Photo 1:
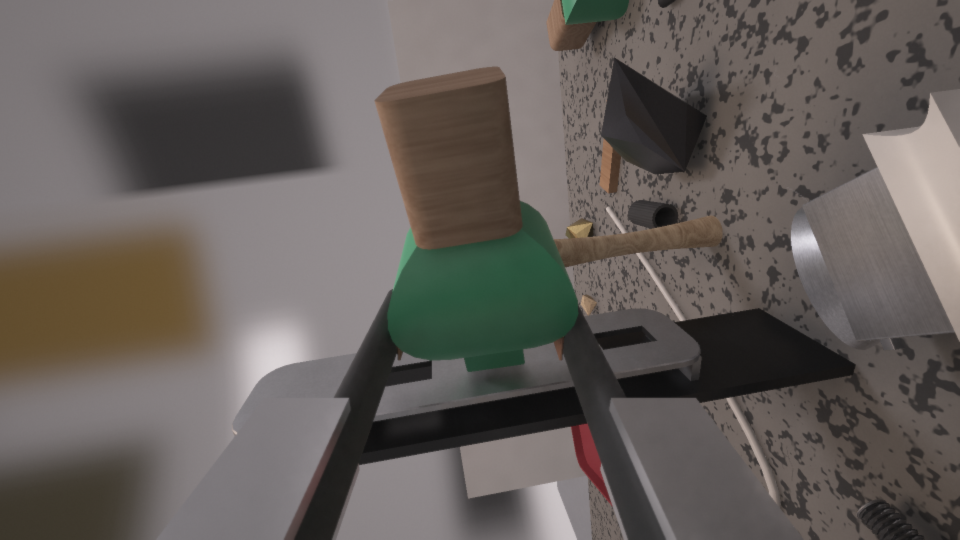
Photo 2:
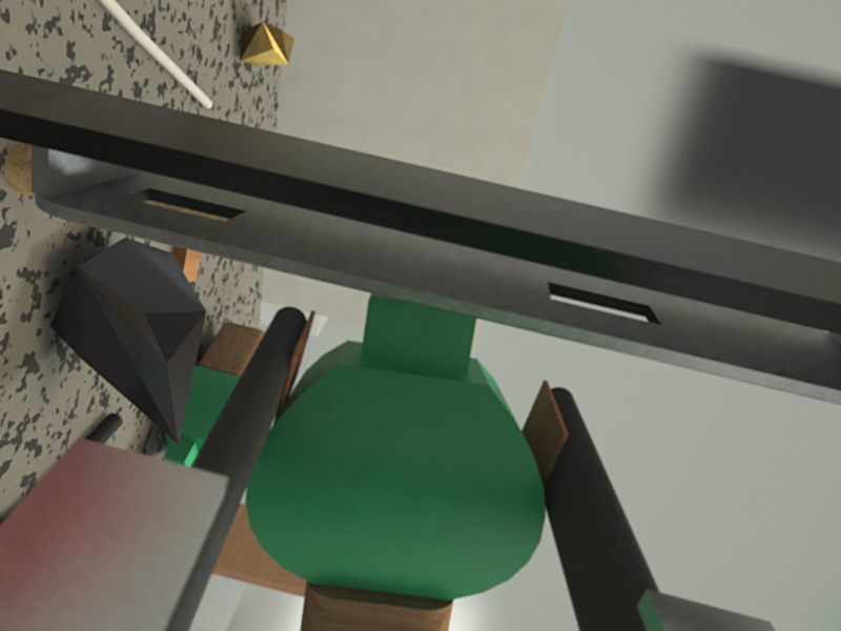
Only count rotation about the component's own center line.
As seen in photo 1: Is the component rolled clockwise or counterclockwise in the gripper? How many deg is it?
Counterclockwise, 2°
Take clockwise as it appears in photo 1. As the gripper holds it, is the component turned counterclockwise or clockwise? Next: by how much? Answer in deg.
Counterclockwise, 2°
